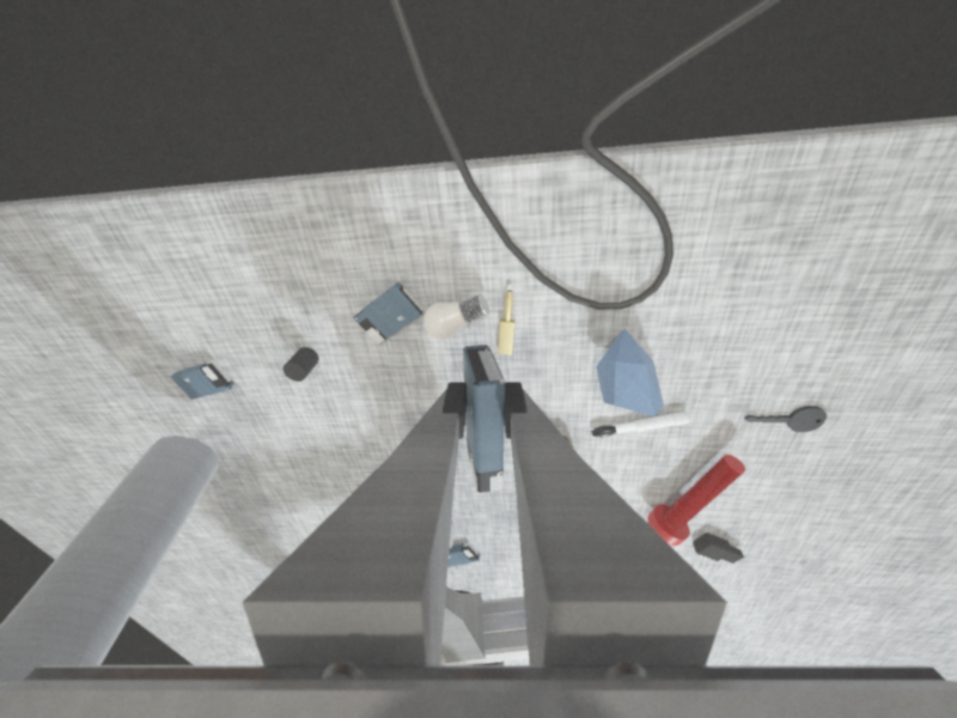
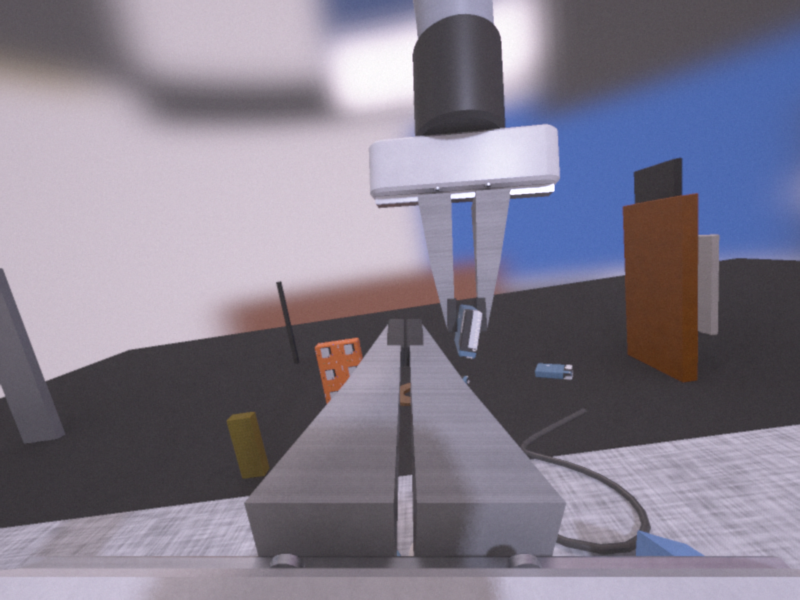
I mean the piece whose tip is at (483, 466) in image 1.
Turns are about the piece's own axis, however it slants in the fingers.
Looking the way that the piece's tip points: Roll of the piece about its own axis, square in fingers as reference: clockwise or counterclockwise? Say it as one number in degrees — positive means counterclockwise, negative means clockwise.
10
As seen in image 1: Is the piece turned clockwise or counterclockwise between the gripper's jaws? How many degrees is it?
10° counterclockwise
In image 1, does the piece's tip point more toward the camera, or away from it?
away
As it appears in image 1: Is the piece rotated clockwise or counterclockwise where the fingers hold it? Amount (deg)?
10° counterclockwise
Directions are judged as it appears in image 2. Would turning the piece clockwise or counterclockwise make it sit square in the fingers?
counterclockwise
